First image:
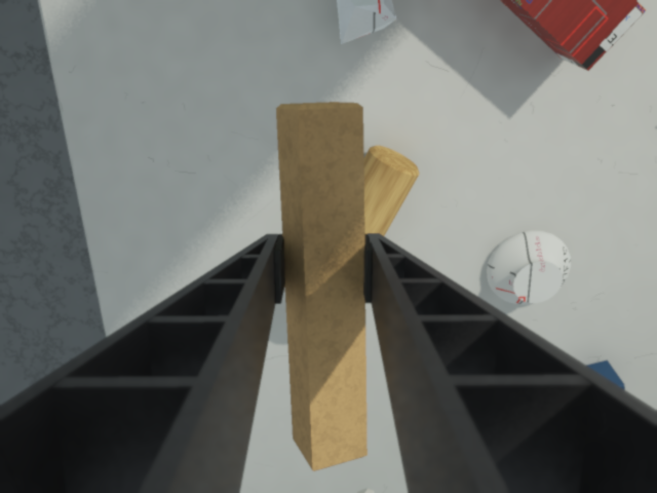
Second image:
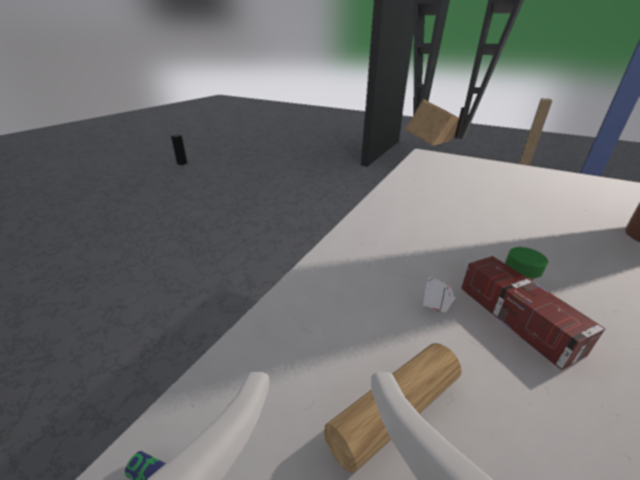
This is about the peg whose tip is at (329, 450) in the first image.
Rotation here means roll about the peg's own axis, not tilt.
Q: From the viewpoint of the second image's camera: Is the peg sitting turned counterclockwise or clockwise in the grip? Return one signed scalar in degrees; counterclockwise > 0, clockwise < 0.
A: -22.2
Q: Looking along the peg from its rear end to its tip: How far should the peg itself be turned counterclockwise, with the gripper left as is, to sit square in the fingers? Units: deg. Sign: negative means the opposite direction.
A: -22.2
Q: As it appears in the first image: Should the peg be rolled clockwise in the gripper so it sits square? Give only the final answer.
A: Yes
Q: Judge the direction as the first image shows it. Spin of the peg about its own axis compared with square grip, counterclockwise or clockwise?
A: Counterclockwise
